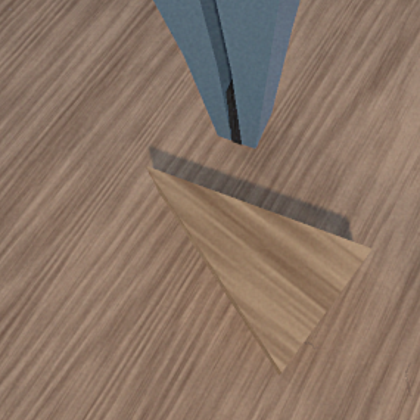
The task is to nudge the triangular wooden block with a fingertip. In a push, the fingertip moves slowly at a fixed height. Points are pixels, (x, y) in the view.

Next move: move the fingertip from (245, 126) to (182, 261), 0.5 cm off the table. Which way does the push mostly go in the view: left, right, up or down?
down

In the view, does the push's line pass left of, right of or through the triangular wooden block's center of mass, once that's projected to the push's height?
Left of it

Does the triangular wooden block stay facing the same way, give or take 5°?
No
